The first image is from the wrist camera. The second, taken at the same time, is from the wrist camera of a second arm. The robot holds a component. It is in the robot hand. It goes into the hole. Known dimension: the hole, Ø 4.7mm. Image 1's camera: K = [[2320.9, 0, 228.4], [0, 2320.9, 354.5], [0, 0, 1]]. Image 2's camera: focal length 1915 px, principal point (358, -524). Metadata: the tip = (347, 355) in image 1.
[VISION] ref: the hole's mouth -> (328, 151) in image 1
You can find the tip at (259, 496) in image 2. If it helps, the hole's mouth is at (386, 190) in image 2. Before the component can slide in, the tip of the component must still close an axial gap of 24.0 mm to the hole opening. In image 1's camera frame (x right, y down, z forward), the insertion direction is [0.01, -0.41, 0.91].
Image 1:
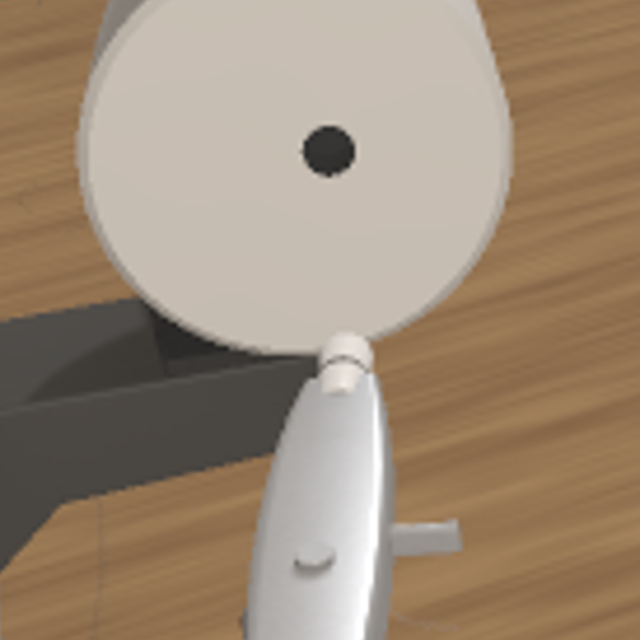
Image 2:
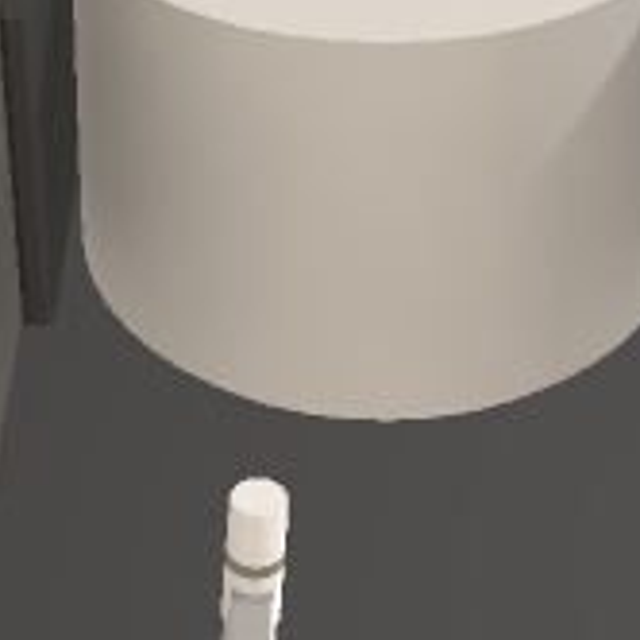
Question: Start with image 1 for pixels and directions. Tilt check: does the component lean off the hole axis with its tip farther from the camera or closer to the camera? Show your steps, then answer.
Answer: Tip at (347, 355)
30 mm back along its center line: (322, 567)
If it were straight, that would be at (362, 536)
The difference has a component of 29.8 px farther from the camera
At about 12.83 px/mm, that's 29.8 / 12.83 = 2.3 mm
Its tail end leans asin(2.3 / 30) = 4° that way, so its tip points closer to the camera
Answer: Closer
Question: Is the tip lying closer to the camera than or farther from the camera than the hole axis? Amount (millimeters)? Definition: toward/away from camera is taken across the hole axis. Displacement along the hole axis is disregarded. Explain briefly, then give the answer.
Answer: Image 1: tip at (347, 355), hole at (328, 151)
Image 2: tip at (259, 496), hole at (386, 190)
Let g be the gap along the axis, d the offset away from image 1's camera, and s the offset to the right in image 1
s ≈ 0.1 mm
In image 1 it looks 16.3 mm out along the axis: 0.33 g + 0.94 d = 16.3
In image 2 it looks 20.1 mm out along the axis: 0.82 g + 0.04 d - 0.56 s = 20.1
Solving: g = 24.1 mm, d = 8.9 mm
Answer: Farther, 8.9 mm
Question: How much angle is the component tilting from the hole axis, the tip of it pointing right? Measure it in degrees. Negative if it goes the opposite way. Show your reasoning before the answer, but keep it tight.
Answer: Tip at (347, 355)
30 mm back along its center line: (322, 567)
If it were straight, that would be at (362, 536)
The difference has a component of 42.9 px left
At about 14.65 px/mm, that's 42.9 / 14.65 = 2.9 mm
Its tail end leans asin(2.9 / 30) = 6° that way, so its tip points right
Answer: 6
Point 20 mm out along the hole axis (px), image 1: (335, 234)
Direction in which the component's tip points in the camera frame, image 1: [0.10, -0.49, 0.87]
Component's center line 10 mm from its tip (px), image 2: (249, 626)
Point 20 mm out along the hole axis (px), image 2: (385, 444)
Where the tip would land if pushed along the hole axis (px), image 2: (254, 193)
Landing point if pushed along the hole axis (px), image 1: (337, 244)
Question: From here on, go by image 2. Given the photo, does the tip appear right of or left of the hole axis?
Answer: Left
